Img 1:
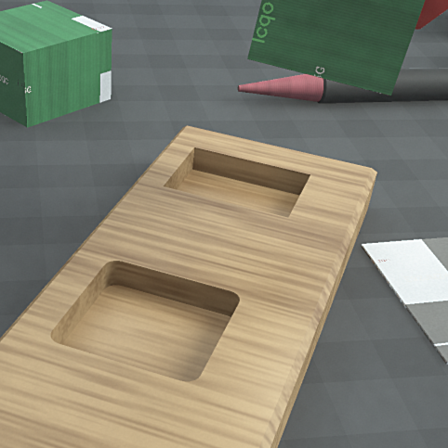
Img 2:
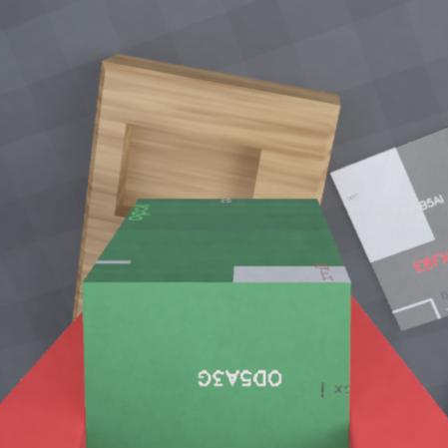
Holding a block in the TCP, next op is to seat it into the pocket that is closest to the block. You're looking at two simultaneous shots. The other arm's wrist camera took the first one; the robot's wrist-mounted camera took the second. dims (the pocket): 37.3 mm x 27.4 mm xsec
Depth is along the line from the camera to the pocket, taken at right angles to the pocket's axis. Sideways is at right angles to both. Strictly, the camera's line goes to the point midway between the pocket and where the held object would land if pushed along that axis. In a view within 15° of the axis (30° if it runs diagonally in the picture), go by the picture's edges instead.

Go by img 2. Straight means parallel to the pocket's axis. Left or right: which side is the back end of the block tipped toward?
Right

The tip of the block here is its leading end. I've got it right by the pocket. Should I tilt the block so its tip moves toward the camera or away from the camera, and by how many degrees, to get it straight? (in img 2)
Tip toward the camera, 8°

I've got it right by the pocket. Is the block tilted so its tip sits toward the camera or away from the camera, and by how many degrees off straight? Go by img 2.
Tip away from the camera, 8°

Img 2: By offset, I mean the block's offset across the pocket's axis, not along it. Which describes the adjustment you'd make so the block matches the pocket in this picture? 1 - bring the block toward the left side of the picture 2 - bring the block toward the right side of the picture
1

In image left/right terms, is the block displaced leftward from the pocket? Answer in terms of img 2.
No

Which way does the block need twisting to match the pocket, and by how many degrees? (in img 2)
Clockwise, 10°
